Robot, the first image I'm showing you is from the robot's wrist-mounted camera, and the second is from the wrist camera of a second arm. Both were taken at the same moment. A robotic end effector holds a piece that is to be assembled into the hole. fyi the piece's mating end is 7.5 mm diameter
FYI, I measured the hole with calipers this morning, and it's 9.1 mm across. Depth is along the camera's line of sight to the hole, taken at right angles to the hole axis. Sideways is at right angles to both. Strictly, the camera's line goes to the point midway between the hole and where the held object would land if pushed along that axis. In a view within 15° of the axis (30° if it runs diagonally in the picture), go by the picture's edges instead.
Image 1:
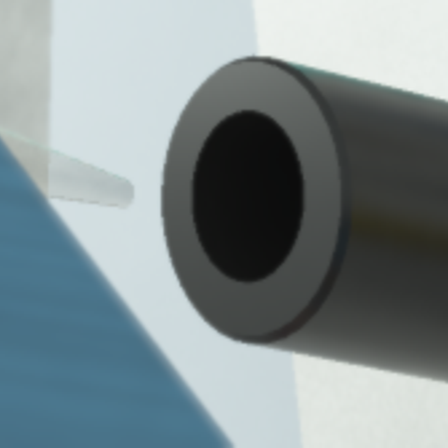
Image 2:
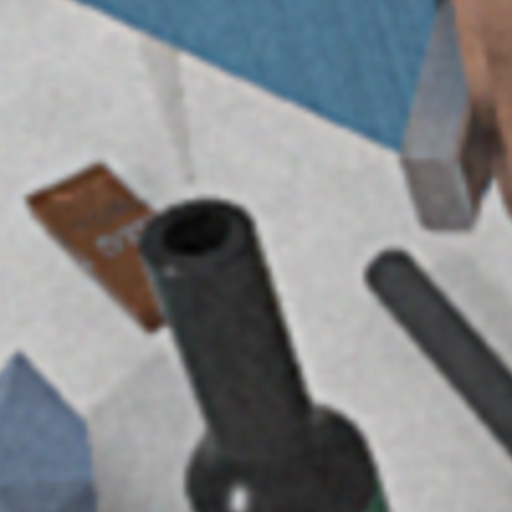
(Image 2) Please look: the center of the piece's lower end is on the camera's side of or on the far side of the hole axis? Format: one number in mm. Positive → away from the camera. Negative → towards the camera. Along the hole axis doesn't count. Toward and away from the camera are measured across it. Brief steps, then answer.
Image 2: tip at (188,183), hole at (196,233)
Image 1: tip at (124,193), hole at (246,194)
Let g be the gap along the axis, d the offset away from image 2's camera, and s the offset to the right in image 2
s ≈ 1.1 mm
In image 2 it looks 6.1 mm out along the axis: 0.79 g + 0.61 d = 6.1
In image 1 it looks 6.1 mm out along the axis: 0.76 g - 0.31 d - 0.57 s = 6.1
Solving: g = 8.5 mm, d = -1.0 mm
So: -1.0

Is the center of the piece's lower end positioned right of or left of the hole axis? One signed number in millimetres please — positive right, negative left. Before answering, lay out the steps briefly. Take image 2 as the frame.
Tip at (188,183), hole at (196,233)
Gap along the axis ≈ 8.4 mm
Pushed straight in, it lands at (206,235)
Its miss has a component of 8.8 px right
Scale that way ≈ 7.94 px/mm
Offset = 8.8 / 7.94 = 1.1 mm
So: 1.1

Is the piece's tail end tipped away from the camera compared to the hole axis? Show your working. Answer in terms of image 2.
If it were straight, the piece would be seen about 54° from end-on
It's seen about 59° from end-on
Its tail end leans 59 - 54 = 5° away from the camera, so its tip points towards the camera
So: Yes

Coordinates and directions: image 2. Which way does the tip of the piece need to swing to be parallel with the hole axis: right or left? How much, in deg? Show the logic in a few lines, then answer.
Tip at (188,183)
10 mm back along its center line: (171,112)
If it were straight, that would be at (165,118)
The difference has a component of 7.9 px right
At about 8.38 px/mm, that's 7.9 / 8.38 = 0.9 mm
Its tail end leans asin(0.9 / 10) = 5° that way, so its tip points left
So: Right, 5°
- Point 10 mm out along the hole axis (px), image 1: (96,161)
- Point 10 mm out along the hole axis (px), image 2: (174,171)
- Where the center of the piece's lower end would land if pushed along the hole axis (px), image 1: (250,220)
